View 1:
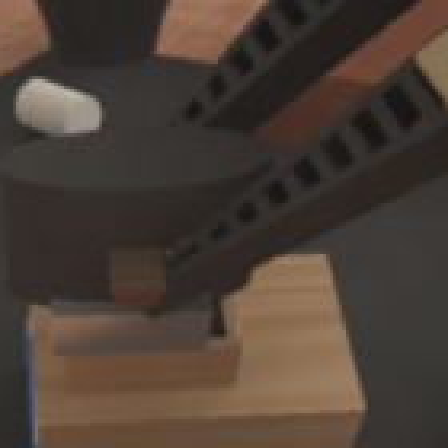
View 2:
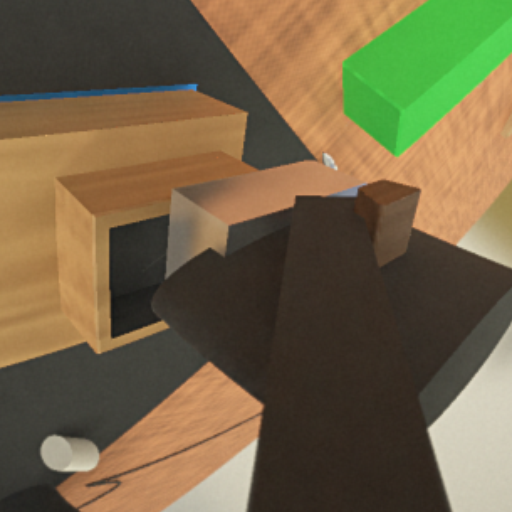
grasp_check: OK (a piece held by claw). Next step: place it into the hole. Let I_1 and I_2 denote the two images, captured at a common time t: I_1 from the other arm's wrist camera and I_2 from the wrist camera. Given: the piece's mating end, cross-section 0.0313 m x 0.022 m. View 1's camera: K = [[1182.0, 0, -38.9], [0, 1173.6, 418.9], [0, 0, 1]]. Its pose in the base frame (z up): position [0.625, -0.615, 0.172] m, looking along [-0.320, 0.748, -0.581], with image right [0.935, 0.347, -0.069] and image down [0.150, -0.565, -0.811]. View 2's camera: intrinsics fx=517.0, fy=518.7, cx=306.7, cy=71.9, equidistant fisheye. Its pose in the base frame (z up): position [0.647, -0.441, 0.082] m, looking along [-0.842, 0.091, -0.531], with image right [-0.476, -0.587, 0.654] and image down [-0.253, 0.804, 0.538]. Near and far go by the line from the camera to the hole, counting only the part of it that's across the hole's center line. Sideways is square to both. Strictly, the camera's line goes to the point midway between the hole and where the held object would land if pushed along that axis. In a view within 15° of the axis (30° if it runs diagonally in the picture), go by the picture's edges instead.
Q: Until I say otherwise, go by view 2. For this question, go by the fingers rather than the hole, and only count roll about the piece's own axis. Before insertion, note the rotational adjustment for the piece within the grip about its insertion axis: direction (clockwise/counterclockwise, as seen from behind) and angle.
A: Counterclockwise, 13°
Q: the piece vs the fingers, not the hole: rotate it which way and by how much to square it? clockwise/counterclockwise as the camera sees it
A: counterclockwise, 13°
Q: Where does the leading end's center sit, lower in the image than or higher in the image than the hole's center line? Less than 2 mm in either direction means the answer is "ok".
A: higher
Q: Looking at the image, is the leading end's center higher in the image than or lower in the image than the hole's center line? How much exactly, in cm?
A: higher, 1.0 cm
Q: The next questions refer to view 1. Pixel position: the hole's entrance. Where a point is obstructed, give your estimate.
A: (147, 301)
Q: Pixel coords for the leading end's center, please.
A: (125, 314)
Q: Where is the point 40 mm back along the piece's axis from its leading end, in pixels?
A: (134, 174)
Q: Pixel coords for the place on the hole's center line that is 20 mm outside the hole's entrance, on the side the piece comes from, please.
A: (153, 238)
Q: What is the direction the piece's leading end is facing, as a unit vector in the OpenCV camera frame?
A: [0.07, 0.57, 0.82]
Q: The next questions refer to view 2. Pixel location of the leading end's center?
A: (238, 229)
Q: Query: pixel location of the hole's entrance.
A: (186, 263)
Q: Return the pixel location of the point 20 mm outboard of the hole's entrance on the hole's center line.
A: (265, 321)
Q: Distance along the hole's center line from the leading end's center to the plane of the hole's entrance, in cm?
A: 0.6 cm
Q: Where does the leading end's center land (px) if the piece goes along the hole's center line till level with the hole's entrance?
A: (215, 215)
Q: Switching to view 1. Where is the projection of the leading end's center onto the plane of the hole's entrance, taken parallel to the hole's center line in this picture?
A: (123, 332)
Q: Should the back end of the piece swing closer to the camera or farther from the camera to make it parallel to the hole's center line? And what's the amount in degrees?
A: 0°
